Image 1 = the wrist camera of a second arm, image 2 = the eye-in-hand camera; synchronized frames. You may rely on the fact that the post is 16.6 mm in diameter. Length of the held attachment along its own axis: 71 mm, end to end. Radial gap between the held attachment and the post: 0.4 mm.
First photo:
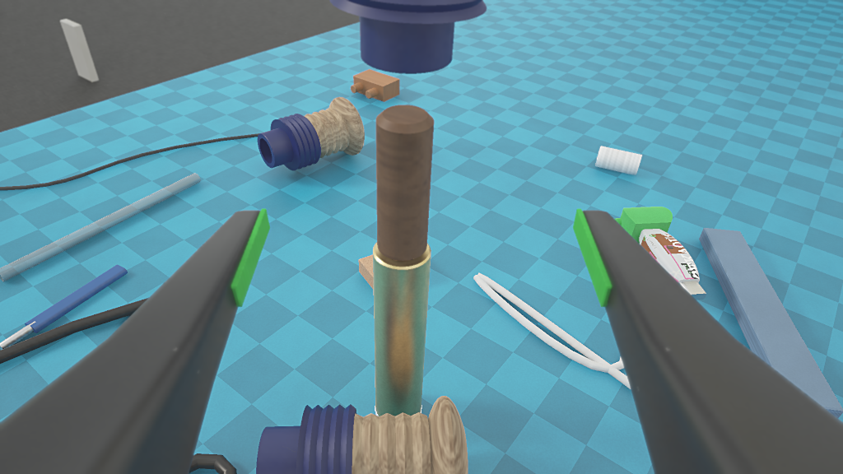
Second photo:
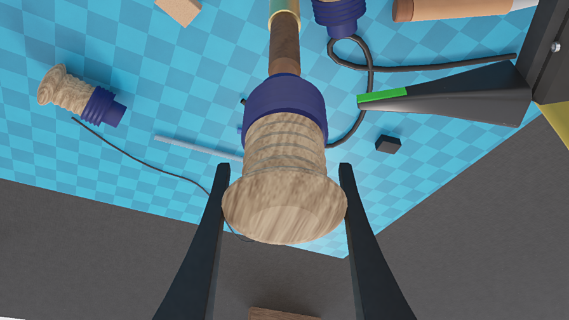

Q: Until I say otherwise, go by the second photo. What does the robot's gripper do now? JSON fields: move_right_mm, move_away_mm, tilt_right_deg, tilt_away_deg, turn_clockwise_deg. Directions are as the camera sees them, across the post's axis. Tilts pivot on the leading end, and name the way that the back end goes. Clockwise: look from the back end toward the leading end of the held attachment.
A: {"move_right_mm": 0.0, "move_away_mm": 0.0, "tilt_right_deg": 0, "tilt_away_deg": 0, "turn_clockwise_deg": 0}
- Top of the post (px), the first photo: [405, 114]
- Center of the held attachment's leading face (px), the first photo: [406, 57]
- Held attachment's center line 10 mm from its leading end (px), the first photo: [407, 18]
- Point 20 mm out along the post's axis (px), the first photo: [406, 42]
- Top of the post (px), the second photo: [284, 74]
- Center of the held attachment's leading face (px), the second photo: [284, 94]
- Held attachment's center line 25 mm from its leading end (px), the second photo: [284, 131]
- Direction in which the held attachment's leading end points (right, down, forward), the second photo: [0.00, -0.75, 0.66]
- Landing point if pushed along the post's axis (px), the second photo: [284, 74]
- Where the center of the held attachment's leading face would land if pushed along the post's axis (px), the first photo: [405, 114]

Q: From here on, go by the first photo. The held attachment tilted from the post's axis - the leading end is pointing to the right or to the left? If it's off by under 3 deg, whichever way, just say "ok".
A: ok
